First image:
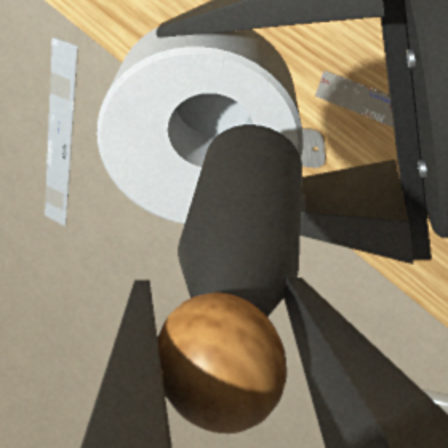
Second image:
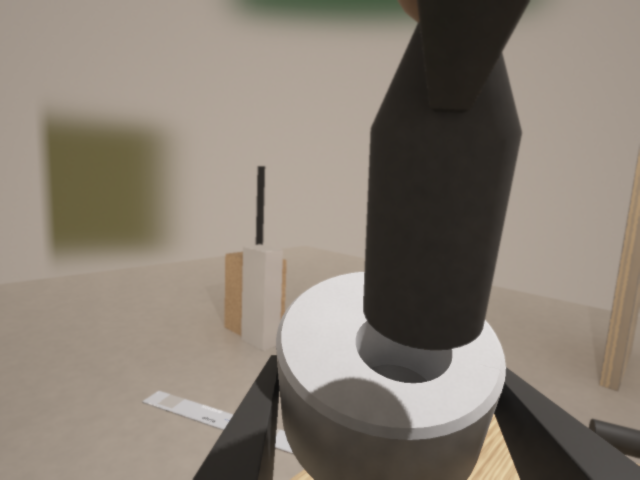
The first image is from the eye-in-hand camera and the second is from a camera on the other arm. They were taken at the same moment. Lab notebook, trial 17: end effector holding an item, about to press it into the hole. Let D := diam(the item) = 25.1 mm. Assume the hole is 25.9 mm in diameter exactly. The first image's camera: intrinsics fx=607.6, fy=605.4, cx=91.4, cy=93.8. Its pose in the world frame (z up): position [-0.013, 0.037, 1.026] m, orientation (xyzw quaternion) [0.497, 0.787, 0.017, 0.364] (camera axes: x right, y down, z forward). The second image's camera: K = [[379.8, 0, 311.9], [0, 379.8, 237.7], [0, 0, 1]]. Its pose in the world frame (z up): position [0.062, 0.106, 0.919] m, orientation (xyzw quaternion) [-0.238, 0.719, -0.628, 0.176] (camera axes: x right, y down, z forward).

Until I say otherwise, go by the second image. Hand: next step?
Tilt the item's tail end 2° right and 5° towards the camera, pivoting on its leading end. Move the item 3.0 mm left and 11.8 mm away from the camera. Then guide it straight in.
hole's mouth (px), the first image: (210, 131)
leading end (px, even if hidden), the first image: (252, 165)
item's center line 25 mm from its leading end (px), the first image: (243, 221)
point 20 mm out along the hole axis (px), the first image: (206, 165)
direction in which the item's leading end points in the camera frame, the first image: [0.31, -0.43, 0.85]
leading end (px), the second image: (420, 313)
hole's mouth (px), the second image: (402, 344)
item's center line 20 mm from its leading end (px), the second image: (430, 228)
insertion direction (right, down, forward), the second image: [0.01, 0.87, 0.49]
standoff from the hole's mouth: 21.5 mm
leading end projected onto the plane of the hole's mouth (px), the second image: (409, 380)
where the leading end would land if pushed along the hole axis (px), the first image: (251, 128)
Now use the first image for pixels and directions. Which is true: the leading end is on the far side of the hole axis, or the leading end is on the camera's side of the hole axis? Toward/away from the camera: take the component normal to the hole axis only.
camera's side
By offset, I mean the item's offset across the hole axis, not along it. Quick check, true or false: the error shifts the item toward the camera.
True
